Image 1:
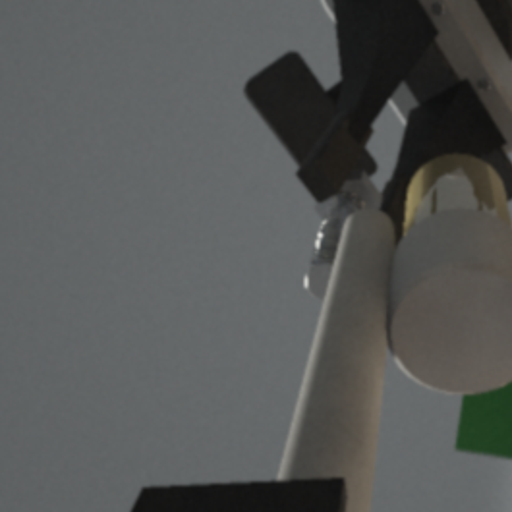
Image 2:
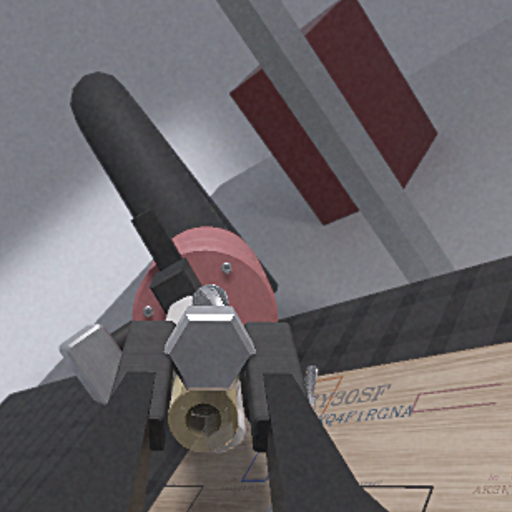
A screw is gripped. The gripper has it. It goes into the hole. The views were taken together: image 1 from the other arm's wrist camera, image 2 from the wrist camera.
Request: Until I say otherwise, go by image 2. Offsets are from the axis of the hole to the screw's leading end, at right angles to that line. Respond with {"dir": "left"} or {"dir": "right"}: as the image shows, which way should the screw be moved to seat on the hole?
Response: {"dir": "left"}
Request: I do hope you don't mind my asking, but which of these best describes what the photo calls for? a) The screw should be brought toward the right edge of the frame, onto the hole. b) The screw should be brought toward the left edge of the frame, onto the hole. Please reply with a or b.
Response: b
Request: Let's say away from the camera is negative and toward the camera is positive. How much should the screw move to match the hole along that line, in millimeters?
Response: -34.7 mm
